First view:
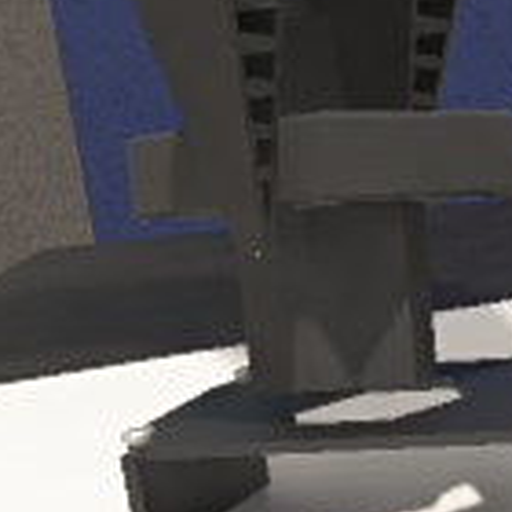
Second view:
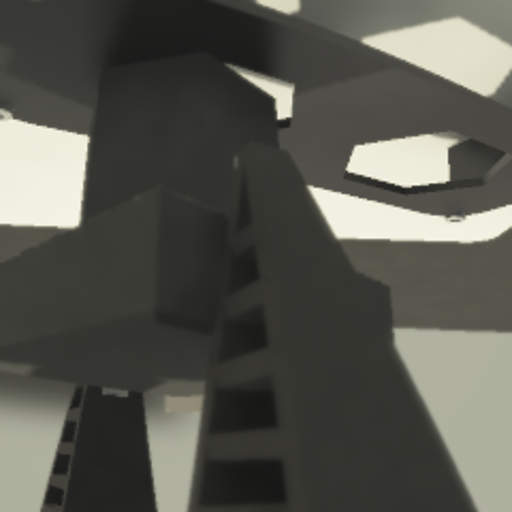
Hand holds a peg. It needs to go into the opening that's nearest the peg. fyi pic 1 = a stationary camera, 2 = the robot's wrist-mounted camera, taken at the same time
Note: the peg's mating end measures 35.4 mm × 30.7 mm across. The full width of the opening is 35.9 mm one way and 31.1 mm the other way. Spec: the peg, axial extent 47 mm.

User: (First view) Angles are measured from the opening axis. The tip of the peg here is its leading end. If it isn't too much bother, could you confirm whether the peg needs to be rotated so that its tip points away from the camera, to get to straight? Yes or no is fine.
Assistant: Yes
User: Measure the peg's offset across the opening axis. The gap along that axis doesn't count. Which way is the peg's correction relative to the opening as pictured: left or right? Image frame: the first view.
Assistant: Right
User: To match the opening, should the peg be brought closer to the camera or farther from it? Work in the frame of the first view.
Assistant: Closer
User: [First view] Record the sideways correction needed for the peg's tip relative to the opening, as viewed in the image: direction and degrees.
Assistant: Right, 4°
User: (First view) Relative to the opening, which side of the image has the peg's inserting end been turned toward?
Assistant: Left
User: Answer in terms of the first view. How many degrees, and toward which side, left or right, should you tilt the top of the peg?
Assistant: 4 degrees, left
